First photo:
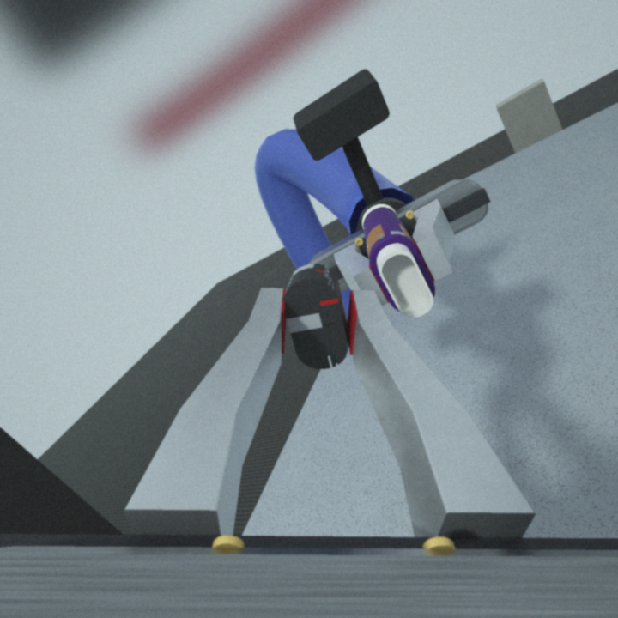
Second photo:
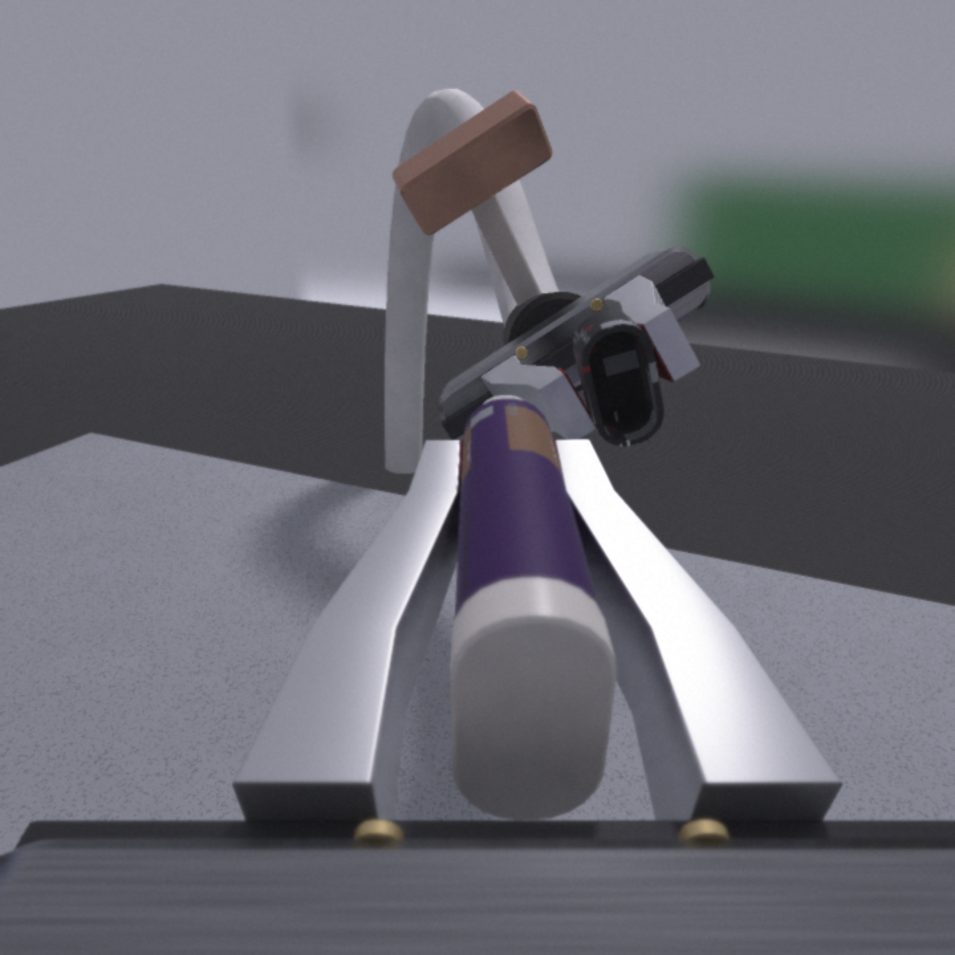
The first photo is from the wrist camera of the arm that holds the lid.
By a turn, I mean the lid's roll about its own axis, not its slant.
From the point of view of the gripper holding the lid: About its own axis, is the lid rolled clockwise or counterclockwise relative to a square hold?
Counterclockwise
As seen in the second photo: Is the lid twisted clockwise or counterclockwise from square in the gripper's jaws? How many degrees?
15.1° clockwise
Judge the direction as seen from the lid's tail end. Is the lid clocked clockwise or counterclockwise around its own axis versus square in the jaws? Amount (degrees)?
15.1° counterclockwise
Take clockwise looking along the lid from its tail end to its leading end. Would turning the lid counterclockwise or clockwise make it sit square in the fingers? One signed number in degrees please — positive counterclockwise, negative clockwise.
-15.1
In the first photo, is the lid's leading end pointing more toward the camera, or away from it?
Away
